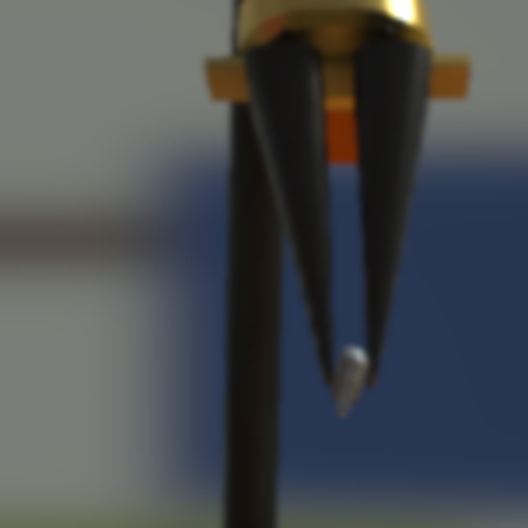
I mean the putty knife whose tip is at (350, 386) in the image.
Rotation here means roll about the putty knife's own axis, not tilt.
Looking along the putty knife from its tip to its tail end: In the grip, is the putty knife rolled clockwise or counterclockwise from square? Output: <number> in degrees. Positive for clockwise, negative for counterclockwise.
+16
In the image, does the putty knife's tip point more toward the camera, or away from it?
toward
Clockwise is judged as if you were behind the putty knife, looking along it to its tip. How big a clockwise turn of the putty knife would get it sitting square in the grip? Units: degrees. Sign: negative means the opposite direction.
+16
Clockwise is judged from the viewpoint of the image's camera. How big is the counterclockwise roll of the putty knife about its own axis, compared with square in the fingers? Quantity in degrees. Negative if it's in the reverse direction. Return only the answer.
-16
